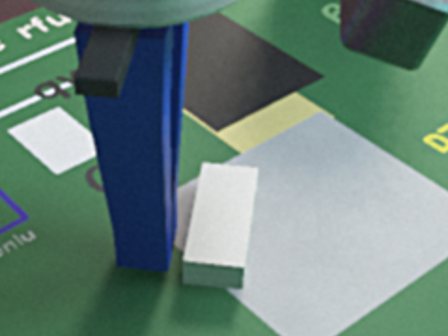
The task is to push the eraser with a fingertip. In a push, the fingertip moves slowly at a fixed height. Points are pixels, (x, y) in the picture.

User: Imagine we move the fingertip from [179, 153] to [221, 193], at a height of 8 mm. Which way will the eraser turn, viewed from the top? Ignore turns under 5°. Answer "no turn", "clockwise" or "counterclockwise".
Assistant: clockwise
